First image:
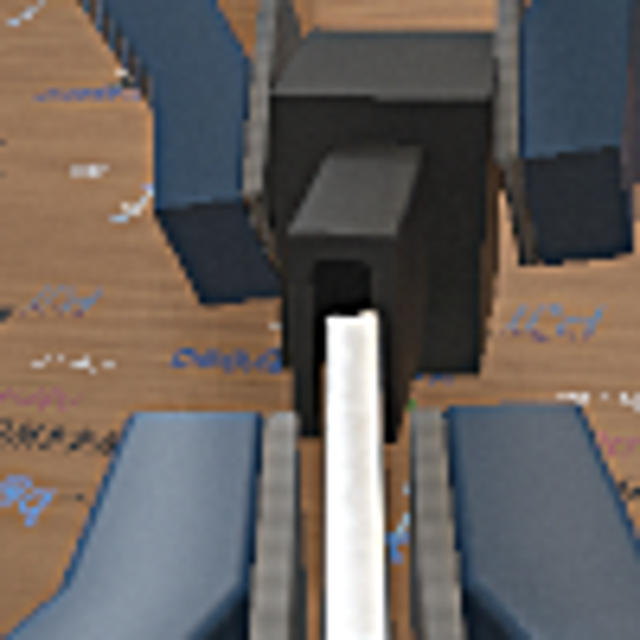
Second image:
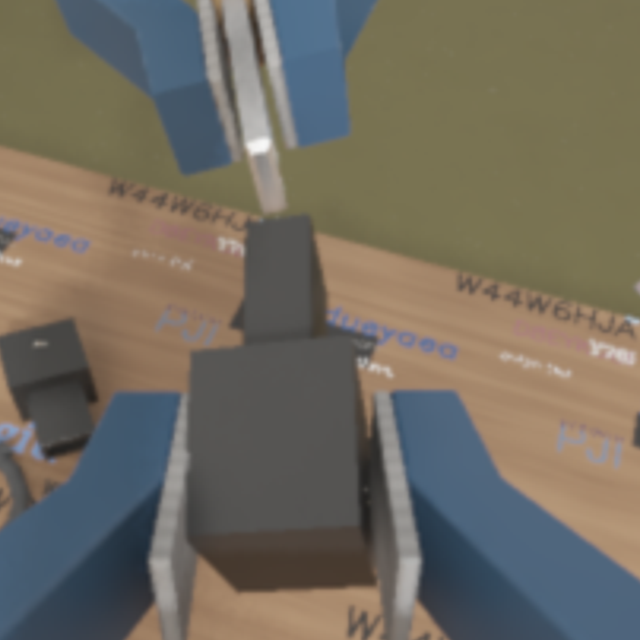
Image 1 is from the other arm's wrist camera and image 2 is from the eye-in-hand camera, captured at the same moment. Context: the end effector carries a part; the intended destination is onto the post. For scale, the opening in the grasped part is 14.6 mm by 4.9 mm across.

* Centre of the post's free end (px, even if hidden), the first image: (354, 390)
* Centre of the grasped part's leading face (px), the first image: (343, 343)
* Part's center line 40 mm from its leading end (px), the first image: (401, 179)
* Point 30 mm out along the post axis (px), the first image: (351, 215)
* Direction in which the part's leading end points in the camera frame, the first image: [-0.16, 0.56, -0.81]
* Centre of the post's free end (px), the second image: (267, 182)
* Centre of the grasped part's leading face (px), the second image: (288, 259)
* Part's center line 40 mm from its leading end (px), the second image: (289, 518)
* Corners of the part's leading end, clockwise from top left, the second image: (244, 220), (310, 212), (327, 294), (270, 300)
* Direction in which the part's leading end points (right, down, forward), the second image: [0.00, -0.93, 0.37]
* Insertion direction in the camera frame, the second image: [-0.14, -0.88, 0.46]
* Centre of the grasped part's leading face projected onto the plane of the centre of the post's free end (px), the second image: (277, 198)
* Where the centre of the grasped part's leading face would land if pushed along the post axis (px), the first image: (343, 427)
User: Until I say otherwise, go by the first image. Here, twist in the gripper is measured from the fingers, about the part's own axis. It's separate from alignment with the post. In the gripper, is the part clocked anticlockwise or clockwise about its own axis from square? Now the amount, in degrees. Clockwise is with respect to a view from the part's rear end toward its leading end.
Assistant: Anticlockwise, 10 degrees
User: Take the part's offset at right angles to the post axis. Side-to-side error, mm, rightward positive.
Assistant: -1 mm
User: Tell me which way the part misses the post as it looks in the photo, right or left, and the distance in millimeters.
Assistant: Left, 1 millimeter
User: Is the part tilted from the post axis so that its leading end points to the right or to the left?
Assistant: Left
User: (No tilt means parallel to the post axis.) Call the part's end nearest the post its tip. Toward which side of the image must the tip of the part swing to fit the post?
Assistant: Right
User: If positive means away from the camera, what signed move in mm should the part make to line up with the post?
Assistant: -3 mm
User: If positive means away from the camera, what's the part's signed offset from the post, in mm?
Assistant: +3 mm
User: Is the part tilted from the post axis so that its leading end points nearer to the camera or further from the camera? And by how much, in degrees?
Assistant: Nearer, 5 degrees
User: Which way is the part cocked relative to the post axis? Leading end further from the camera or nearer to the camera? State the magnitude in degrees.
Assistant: Nearer, 5 degrees
